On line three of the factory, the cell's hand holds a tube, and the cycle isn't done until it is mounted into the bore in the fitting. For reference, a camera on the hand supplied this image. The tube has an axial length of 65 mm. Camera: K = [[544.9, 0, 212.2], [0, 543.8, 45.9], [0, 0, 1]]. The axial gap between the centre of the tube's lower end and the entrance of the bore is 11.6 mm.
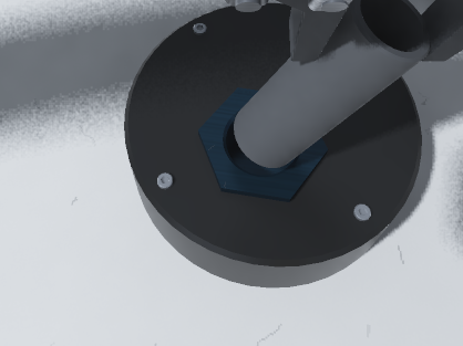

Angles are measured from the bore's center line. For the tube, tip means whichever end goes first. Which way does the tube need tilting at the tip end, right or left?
Right

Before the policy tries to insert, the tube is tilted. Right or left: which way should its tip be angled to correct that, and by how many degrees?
Right, 22 degrees

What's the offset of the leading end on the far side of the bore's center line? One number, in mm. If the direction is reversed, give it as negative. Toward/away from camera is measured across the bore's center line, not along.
-3.9

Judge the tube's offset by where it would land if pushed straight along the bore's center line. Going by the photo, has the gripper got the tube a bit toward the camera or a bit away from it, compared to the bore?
A bit toward the camera, 3.9 mm.
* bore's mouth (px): x=262, y=139
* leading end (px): x=265, y=134
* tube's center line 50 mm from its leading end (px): x=355, y=53
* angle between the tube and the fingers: 28 degrees
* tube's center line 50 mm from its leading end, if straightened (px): x=281, y=43
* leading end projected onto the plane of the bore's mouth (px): x=263, y=150
